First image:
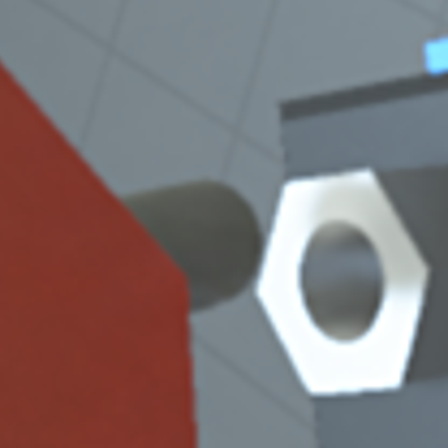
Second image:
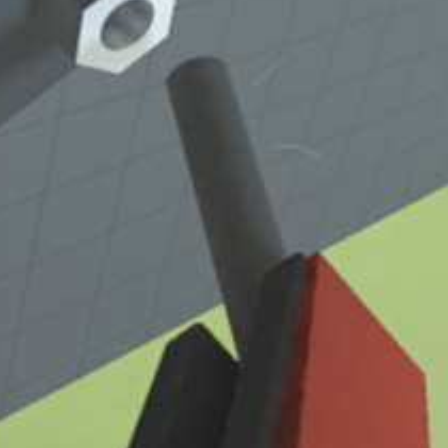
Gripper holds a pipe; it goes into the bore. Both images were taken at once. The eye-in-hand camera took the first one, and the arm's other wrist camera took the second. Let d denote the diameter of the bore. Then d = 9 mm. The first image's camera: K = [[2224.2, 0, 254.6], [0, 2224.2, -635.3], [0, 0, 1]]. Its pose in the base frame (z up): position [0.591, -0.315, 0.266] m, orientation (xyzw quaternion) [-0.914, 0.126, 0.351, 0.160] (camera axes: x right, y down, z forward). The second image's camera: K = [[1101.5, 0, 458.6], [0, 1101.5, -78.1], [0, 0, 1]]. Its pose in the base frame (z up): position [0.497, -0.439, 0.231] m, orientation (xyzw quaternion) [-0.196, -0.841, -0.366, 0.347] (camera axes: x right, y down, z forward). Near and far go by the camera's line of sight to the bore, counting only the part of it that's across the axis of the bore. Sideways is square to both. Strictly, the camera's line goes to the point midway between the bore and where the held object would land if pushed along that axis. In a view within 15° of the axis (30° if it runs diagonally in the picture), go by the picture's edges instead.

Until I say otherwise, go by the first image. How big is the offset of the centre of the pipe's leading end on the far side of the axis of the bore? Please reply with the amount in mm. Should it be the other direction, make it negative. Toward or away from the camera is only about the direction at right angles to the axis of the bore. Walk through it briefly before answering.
The first image: tip at (206, 242), bore at (340, 281)
The second image: tip at (198, 78), bore at (127, 23)
Let g be the gap along the axis, d the offset away from the first image's camera, and s the offset downward in the first image
s ≈ -3.9 mm
In the first image it looks 9.6 mm out along the axis: 0.66 g + 0.75 d + 0.01 s = 9.6
In the second image it looks -0.9 mm across the axis (down is positive): -0.97 d - 0.24 s = -0.9
Solving: g = 12.5 mm, d = 1.9 mm
Answer: 1.9
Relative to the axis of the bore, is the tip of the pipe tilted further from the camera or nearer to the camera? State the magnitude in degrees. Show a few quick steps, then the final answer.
If it were straight, the pipe would be seen about 44° from end-on
It's seen about 20° from end-on
Its tail end leans 44 - 20 = 24° nearer to the camera, so its tip points further from the camera
Answer: 24 degrees further
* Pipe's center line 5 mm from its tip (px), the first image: (183, 248)
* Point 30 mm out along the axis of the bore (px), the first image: (50, 319)
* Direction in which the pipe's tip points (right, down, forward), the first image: [0.31, 0.27, 0.91]
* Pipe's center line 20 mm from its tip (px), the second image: (231, 192)
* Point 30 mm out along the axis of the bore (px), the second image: (262, 146)
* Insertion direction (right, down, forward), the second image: [-0.73, -0.48, 0.49]
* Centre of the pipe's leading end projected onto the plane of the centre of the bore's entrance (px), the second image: (146, 31)
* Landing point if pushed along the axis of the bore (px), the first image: (316, 230)
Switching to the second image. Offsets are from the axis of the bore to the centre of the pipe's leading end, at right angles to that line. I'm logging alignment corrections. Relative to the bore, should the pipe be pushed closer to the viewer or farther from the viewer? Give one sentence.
It should be pushed closer to the viewer.
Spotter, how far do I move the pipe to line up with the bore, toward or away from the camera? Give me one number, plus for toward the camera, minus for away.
+4.2 mm
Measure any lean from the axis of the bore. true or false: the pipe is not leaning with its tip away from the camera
false
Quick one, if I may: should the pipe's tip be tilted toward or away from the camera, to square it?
Toward
